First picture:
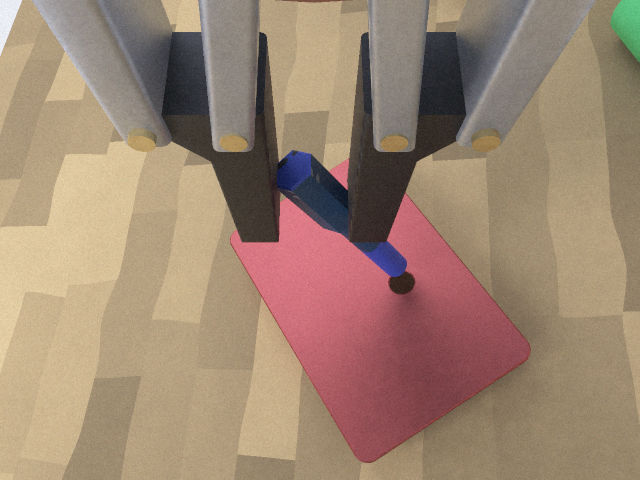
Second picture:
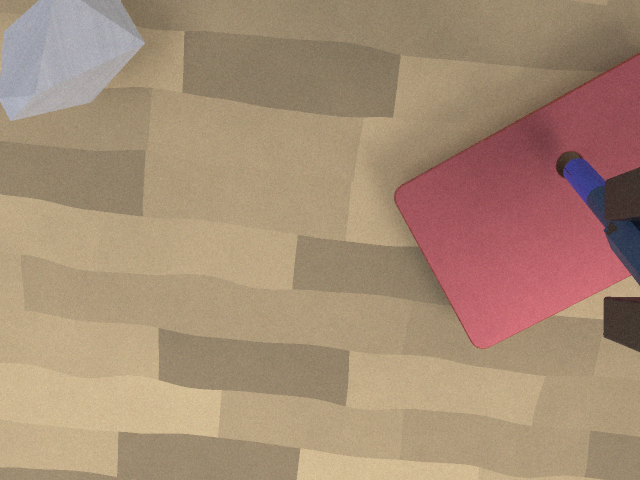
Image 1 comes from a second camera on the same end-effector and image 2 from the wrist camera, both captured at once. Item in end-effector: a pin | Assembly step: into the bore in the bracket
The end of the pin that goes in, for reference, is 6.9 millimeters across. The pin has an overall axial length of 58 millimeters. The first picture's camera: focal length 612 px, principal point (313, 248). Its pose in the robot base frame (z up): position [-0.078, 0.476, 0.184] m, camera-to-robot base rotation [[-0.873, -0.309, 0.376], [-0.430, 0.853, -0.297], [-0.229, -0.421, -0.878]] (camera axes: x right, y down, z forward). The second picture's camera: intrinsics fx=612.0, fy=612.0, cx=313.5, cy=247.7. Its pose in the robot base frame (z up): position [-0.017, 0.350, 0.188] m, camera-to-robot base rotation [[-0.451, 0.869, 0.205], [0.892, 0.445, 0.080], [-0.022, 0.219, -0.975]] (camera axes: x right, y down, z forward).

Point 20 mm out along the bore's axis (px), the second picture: (600, 171)
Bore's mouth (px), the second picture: (570, 165)
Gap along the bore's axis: 8.4 mm
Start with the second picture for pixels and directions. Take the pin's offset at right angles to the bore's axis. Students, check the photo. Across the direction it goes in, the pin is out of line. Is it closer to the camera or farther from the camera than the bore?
Closer
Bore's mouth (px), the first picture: (401, 282)
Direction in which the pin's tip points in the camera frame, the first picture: [0.50, 0.39, 0.77]
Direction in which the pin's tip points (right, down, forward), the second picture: [0.04, -0.49, 0.87]
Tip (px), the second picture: (575, 169)
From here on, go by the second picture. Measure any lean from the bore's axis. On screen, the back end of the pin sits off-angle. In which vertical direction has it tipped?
Down
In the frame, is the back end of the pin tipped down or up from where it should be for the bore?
down
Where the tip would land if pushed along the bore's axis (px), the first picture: (399, 277)
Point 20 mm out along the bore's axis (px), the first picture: (394, 254)
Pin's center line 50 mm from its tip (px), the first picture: (308, 185)
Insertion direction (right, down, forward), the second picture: [0.02, -0.22, 0.98]
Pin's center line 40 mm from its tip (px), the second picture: (637, 241)
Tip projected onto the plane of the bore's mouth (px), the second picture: (564, 167)
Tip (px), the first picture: (396, 266)
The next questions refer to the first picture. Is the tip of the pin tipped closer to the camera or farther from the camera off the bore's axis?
Closer
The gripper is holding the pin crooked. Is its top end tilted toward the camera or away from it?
away
